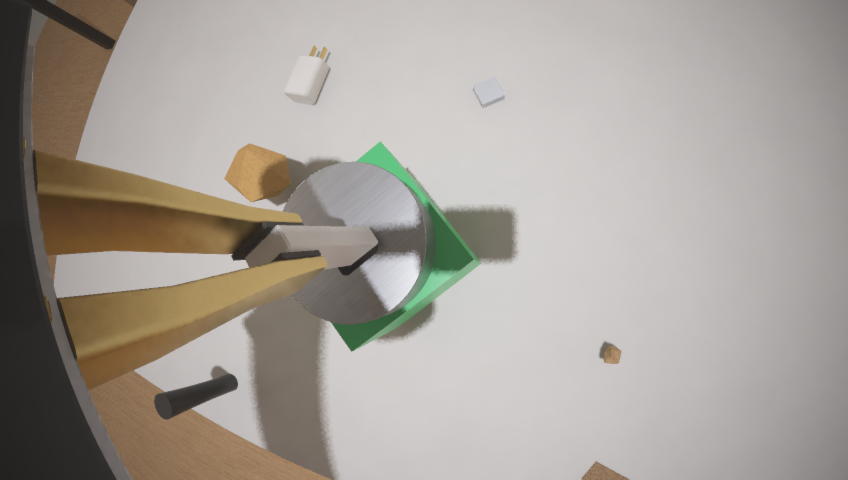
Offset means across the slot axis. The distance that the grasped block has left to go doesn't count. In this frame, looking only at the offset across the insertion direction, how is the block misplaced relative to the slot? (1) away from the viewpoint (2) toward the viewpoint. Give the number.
2

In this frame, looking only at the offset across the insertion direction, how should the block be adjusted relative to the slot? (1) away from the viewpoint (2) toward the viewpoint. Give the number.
1

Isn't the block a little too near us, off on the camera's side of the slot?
Yes

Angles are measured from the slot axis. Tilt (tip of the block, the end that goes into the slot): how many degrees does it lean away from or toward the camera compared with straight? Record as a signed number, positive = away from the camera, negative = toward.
-6.4°

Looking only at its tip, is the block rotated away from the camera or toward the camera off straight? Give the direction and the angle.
Toward the camera, 6.4°

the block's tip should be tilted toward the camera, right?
no

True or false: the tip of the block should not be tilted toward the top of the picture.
True

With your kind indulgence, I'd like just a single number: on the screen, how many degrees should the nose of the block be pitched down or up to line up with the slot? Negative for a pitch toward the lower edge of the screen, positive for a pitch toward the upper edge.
-6.6°

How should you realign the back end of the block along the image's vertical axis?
Tilt it up

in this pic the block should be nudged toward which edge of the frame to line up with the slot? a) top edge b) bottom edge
b

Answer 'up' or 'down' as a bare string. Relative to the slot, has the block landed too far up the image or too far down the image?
up

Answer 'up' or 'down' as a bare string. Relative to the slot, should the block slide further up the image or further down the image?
down

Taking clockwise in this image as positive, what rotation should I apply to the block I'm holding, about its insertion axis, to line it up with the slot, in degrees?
-3.0°

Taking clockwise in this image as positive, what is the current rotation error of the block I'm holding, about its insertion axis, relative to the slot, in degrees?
+3.0°

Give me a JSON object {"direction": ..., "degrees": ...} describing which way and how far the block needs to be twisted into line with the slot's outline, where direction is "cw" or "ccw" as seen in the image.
{"direction": "ccw", "degrees": 3.0}
